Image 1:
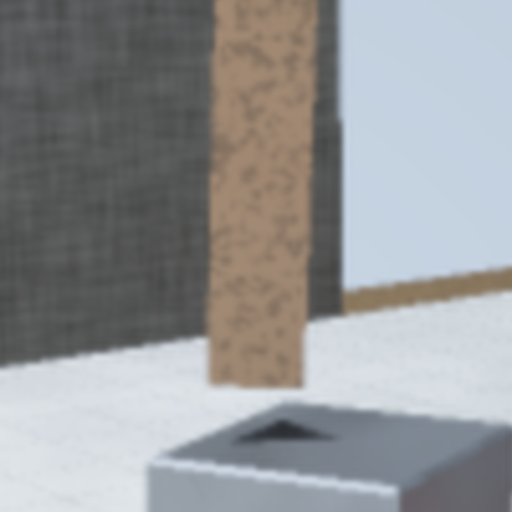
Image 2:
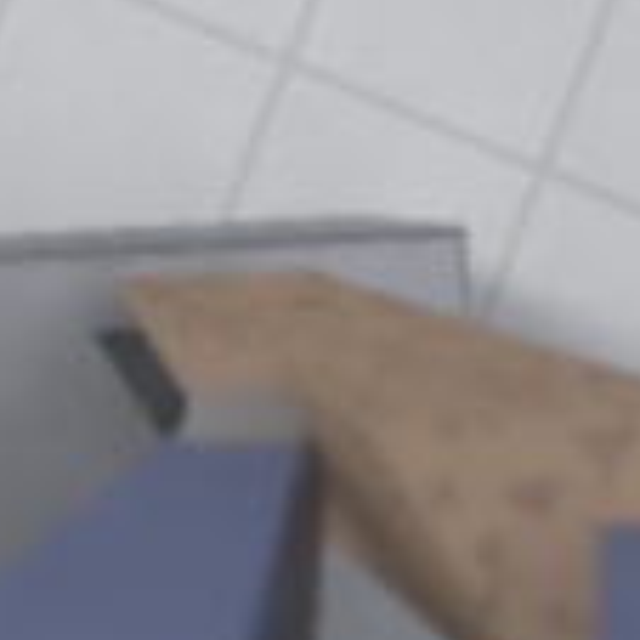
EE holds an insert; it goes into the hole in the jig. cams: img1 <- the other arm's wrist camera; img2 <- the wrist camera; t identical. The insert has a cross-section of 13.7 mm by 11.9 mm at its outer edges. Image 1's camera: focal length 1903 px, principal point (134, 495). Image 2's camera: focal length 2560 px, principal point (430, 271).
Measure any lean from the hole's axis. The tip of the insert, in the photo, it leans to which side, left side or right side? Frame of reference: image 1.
left
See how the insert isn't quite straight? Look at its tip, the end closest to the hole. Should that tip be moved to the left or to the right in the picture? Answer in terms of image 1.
Right
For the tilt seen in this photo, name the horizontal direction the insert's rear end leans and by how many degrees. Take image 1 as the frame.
Right, 2°
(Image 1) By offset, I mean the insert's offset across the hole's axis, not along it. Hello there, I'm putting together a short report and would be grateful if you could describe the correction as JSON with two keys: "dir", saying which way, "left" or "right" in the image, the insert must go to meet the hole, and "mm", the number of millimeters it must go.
{"dir": "right", "mm": 4.0}
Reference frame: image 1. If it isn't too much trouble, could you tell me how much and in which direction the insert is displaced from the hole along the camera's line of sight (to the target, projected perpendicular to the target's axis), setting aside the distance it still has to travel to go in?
2.2 mm away from the camera
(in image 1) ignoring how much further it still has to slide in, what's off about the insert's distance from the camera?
it's too far
